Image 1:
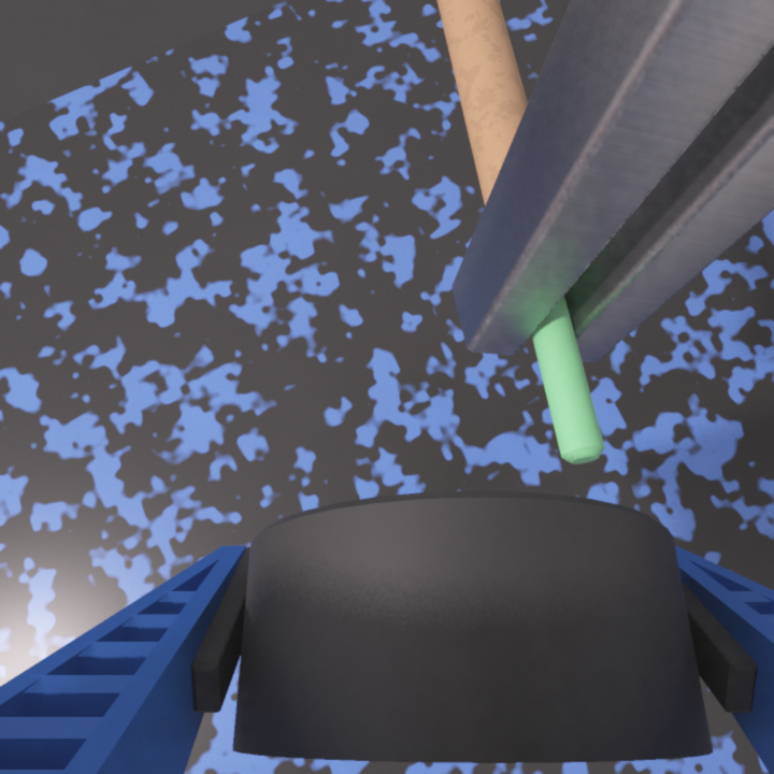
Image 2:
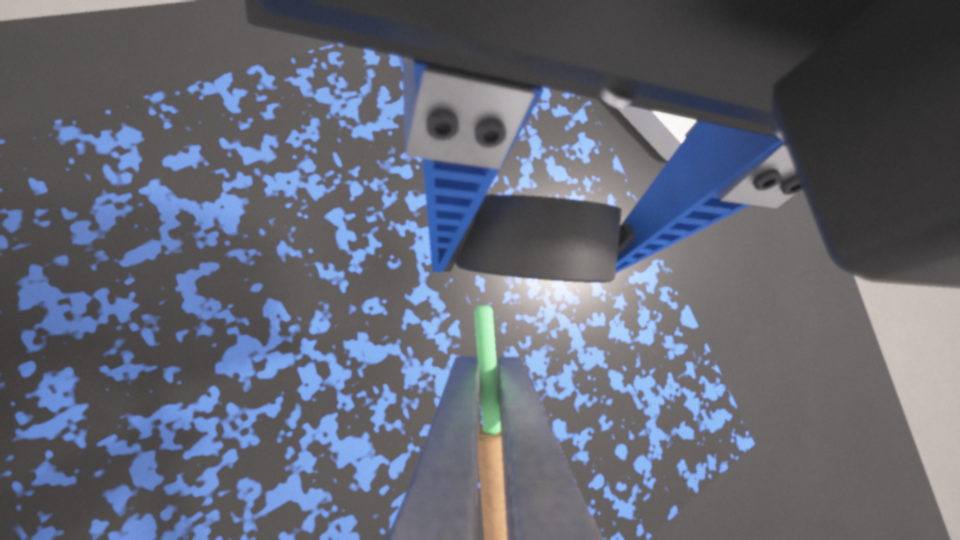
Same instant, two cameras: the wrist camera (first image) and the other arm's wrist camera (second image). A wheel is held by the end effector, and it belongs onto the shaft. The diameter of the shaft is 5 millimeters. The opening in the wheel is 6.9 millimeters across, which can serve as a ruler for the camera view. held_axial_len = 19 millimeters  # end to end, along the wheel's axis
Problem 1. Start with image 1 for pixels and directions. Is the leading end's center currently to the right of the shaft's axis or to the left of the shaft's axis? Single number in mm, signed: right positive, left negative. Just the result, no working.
-16.1
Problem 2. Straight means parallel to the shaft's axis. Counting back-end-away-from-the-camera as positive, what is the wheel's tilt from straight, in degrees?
-6.3 degrees
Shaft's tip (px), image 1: [584, 460]
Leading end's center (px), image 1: [455, 548]
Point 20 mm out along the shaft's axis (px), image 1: [632, 645]
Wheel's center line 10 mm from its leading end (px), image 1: [460, 644]
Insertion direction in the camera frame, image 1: [-0.14, -0.92, 0.36]
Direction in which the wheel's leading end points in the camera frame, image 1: [0.00, -0.90, 0.43]
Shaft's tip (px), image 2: [482, 306]
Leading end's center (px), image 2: [533, 273]
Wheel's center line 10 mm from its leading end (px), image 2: [536, 238]
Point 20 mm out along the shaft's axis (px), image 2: [477, 232]
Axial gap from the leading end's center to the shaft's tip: 7.6 mm
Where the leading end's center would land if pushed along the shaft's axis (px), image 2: [535, 299]
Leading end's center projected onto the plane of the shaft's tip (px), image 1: [444, 481]
